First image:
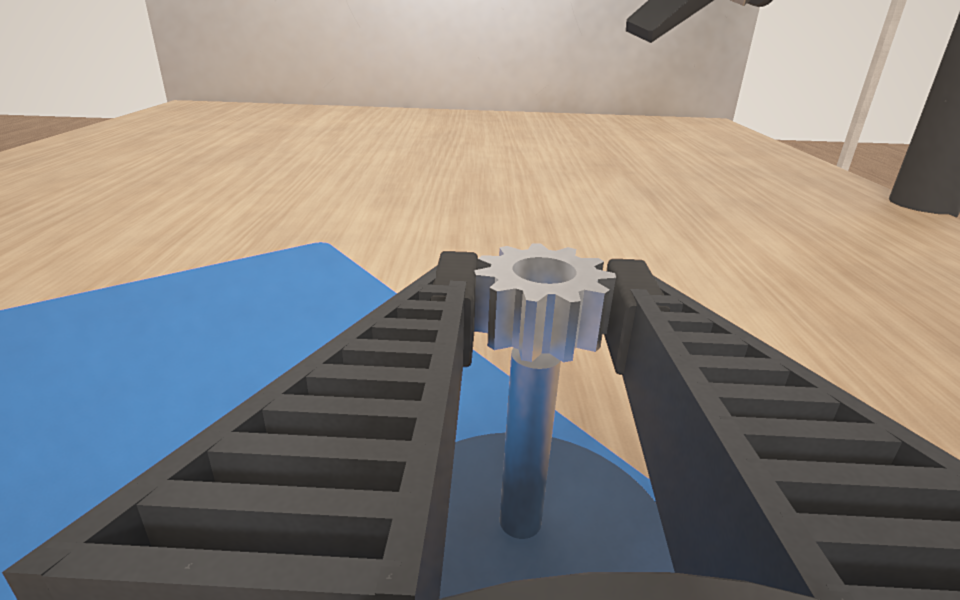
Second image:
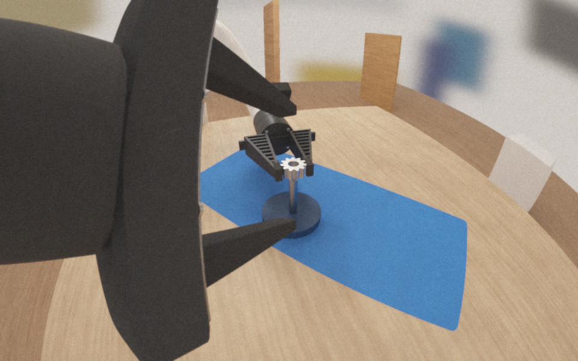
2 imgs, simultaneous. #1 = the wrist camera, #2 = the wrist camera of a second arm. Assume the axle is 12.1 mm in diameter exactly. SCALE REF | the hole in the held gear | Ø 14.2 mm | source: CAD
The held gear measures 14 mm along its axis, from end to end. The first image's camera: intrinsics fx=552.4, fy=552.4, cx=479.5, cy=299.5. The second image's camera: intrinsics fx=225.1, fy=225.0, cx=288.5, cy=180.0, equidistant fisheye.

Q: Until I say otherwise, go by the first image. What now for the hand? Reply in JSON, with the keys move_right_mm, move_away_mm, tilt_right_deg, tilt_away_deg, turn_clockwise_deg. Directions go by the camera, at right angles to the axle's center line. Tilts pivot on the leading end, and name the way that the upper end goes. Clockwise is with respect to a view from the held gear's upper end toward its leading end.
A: {"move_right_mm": 0.0, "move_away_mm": 0.0, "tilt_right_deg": 0, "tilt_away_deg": 0, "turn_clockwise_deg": 0}
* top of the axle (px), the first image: [536, 354]
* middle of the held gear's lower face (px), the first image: [539, 325]
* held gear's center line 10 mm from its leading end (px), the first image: [542, 287]
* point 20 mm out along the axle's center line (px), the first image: [543, 279]
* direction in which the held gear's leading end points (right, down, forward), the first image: [-0.03, 0.89, 0.46]
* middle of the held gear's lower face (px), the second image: [293, 173]
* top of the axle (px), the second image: [293, 178]
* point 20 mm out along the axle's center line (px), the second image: [293, 165]
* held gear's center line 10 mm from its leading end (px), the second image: [293, 166]
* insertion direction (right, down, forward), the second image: [0.00, 0.81, 0.59]
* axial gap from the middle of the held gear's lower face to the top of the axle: 8.1 mm
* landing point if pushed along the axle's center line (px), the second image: [293, 178]
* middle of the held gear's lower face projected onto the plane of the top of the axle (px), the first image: [536, 354]
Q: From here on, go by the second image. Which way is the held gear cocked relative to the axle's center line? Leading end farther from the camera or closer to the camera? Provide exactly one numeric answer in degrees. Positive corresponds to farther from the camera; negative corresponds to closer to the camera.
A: 0.0
